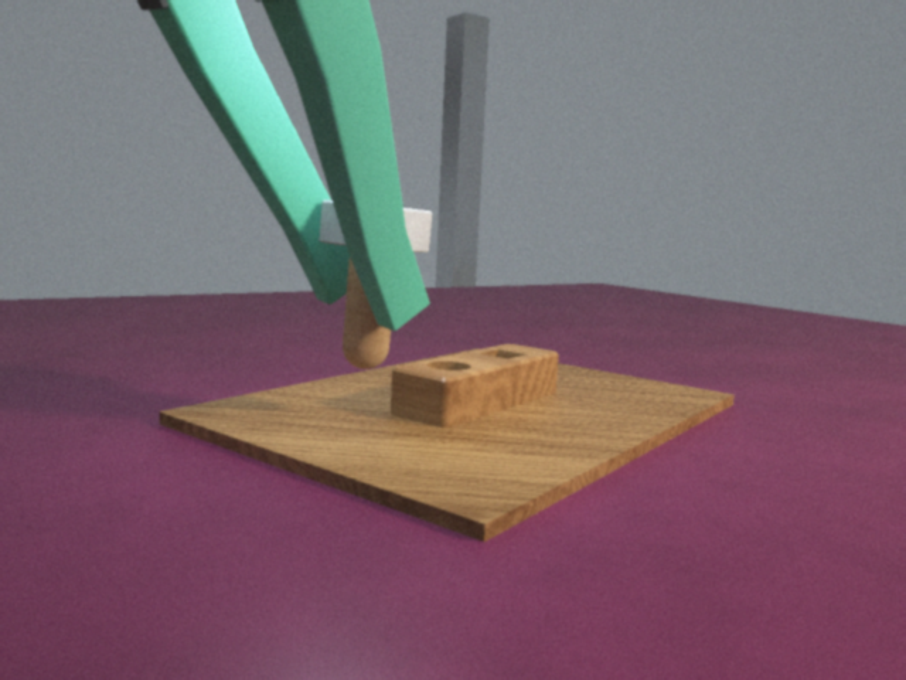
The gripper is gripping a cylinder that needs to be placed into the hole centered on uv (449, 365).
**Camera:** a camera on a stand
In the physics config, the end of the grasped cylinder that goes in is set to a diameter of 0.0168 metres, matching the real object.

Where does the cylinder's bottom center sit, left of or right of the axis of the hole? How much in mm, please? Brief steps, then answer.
Bottom at (363, 368), hole at (449, 365)
Gap along the axis ≈ 1.4 mm
Pushed straight in, it lands at (363, 372)
Its miss has a component of 85.1 px left
Scale that way ≈ 2.68 px/mm
Offset = 85.1 / 2.68 = 31.8 mm
=> 31.8 mm left

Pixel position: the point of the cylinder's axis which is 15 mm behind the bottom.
(367, 327)

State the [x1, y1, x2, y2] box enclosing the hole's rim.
[426, 361, 471, 370]

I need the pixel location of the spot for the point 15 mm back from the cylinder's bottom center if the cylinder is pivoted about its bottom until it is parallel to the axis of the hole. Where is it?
(364, 327)
